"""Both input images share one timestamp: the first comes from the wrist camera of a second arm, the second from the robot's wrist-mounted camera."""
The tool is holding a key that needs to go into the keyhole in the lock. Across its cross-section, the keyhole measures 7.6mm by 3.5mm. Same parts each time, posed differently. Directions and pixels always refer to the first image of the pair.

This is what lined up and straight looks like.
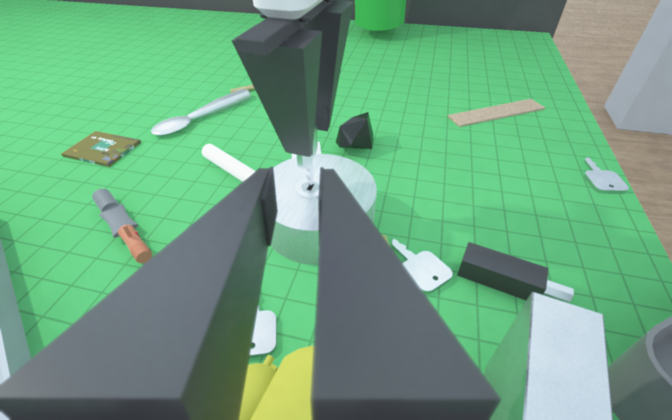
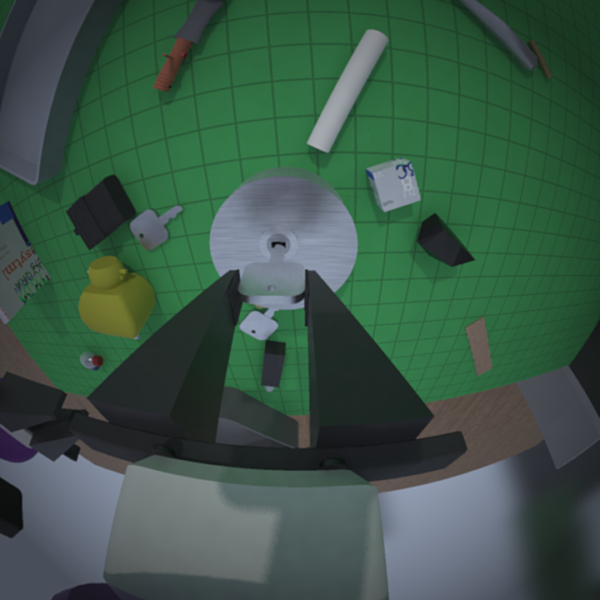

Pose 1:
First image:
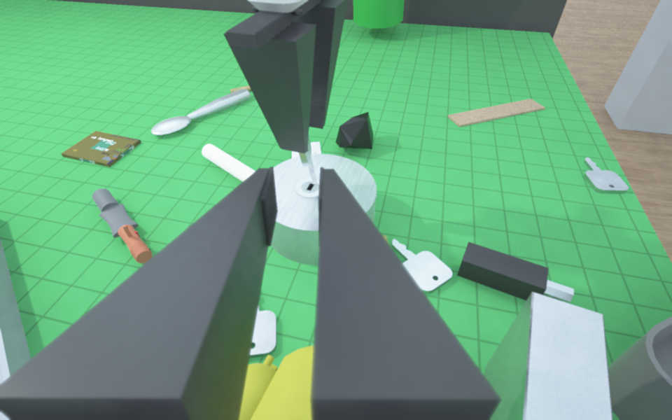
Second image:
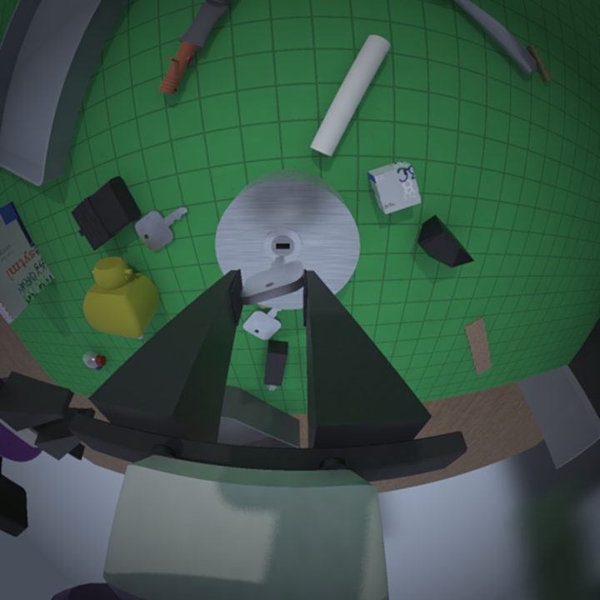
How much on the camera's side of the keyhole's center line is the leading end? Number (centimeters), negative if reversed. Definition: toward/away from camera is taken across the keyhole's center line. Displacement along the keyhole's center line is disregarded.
0.35
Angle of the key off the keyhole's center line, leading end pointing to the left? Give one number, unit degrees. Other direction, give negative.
-11
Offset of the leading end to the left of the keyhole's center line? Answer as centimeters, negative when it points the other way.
-0.36
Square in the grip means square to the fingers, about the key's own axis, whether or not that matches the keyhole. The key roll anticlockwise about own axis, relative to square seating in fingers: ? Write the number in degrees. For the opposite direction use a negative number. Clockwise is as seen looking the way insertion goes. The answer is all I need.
19
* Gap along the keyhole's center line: 0.61 cm

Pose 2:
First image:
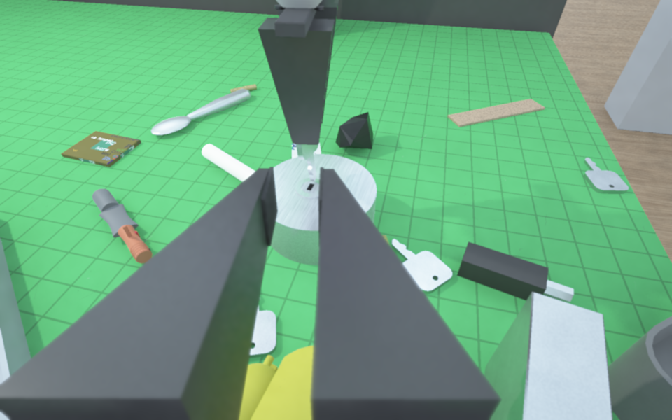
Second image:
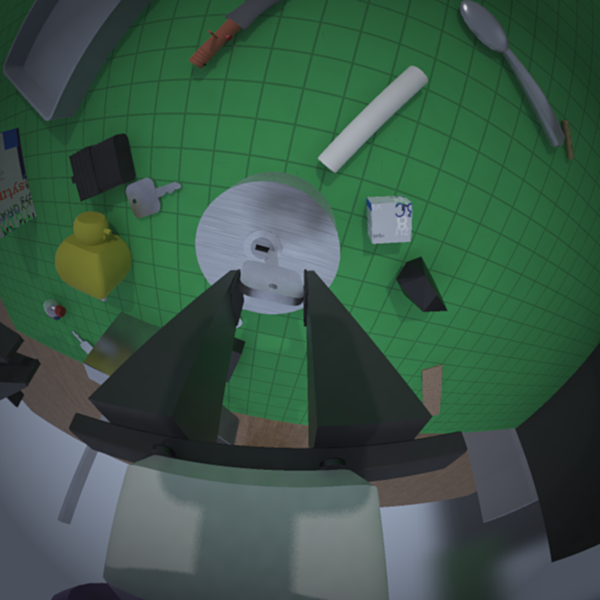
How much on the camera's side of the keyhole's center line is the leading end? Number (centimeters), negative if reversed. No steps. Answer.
-0.44
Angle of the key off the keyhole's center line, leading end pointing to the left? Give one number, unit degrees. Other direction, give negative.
-3
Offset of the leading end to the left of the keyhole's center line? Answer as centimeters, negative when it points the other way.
-0.20
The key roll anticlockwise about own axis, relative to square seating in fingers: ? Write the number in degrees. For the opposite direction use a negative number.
-17
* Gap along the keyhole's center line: 0.22 cm

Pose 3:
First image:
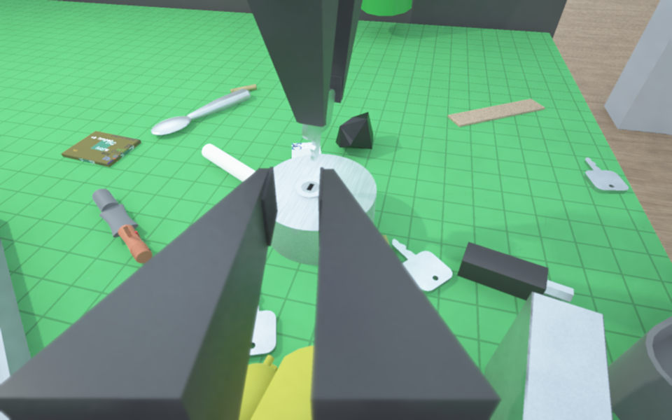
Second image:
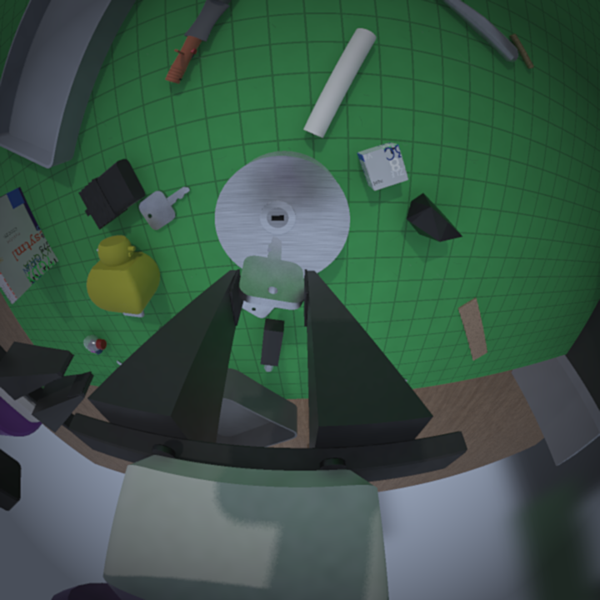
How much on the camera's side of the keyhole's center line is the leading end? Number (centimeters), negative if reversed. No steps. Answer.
0.15
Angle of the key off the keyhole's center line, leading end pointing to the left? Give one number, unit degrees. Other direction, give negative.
8
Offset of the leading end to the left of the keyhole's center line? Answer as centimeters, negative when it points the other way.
-0.33
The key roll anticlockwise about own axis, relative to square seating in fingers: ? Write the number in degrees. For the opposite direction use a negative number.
-14
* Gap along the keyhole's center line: 2.31 cm

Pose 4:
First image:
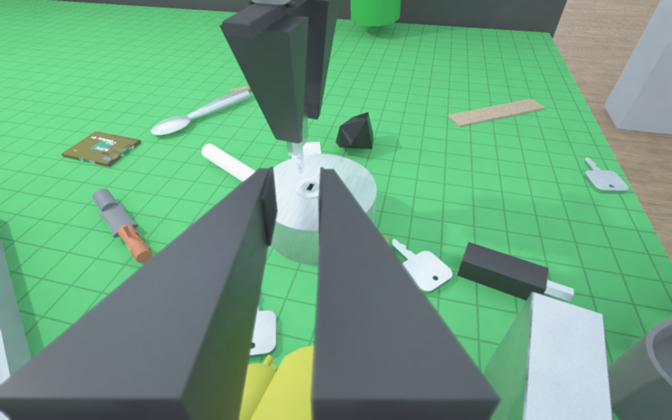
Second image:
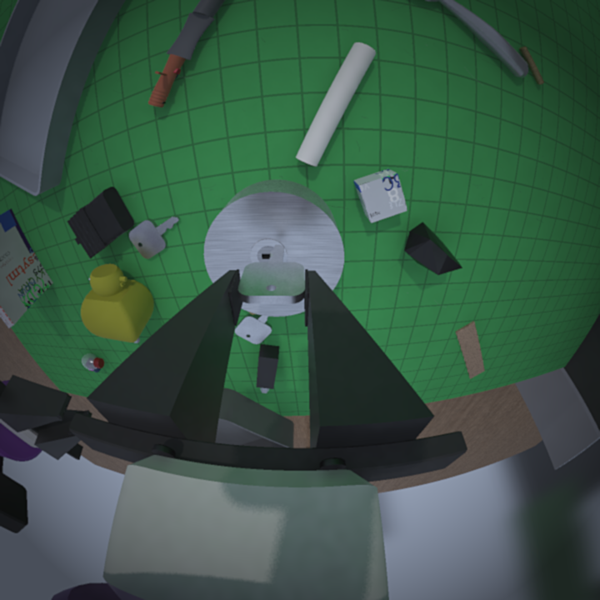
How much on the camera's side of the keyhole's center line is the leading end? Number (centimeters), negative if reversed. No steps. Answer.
-0.89
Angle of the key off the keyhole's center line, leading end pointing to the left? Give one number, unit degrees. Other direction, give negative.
0
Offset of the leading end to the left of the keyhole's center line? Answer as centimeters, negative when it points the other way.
0.56
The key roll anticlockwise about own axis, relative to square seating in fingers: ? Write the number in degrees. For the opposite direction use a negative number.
0
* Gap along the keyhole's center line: 0.63 cm

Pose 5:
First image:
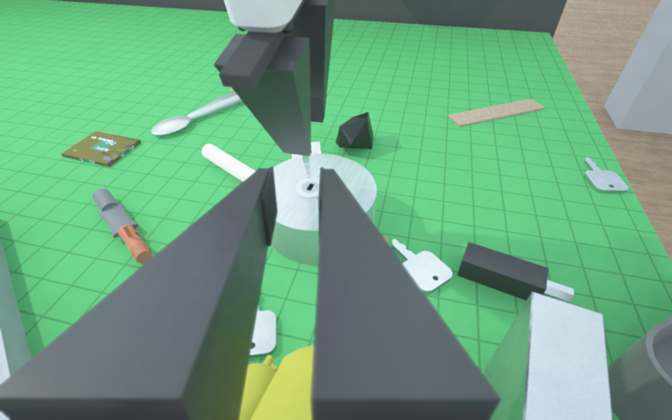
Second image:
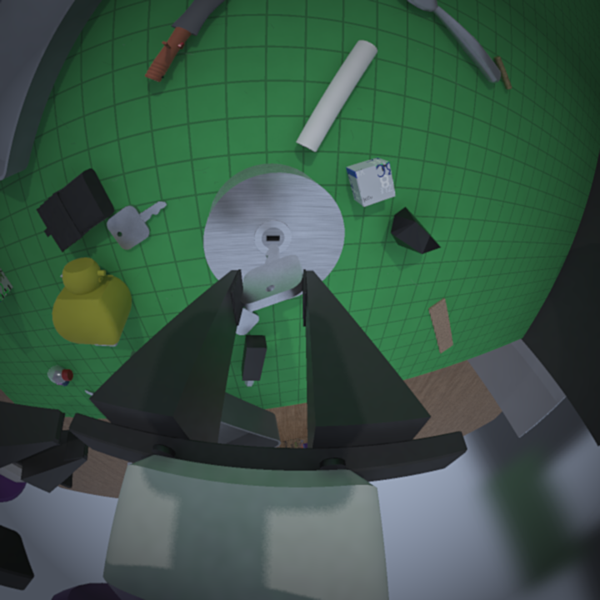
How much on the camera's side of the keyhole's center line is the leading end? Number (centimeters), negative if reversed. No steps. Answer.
0.18
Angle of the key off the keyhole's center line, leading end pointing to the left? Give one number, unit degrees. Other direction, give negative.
-3
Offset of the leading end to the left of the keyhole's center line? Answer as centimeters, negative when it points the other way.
0.03
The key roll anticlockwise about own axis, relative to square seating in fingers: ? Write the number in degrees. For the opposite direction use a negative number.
21
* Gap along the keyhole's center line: 0.96 cm
